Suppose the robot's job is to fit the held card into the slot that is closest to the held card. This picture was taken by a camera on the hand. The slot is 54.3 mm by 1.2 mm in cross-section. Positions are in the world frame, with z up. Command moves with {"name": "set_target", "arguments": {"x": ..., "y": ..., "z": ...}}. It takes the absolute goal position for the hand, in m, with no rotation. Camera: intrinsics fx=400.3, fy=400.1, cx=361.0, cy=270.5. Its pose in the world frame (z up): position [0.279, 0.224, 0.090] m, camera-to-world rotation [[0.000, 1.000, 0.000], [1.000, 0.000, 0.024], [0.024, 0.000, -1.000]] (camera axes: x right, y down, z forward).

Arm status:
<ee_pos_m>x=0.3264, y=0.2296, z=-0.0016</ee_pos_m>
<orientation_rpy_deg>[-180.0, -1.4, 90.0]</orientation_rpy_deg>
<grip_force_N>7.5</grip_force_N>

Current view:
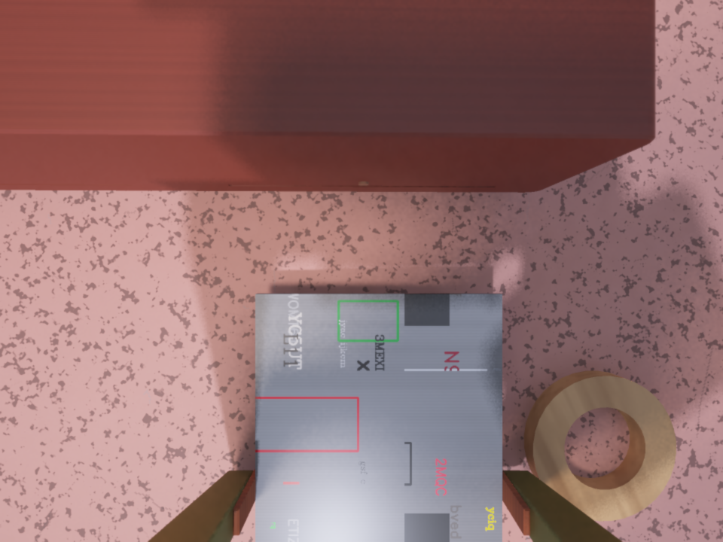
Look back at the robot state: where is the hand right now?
x=0.3264, y=0.2296, z=-0.0016

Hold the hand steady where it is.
{"name": "set_target", "arguments": {"x": 0.3264, "y": 0.2296, "z": -0.0016}}
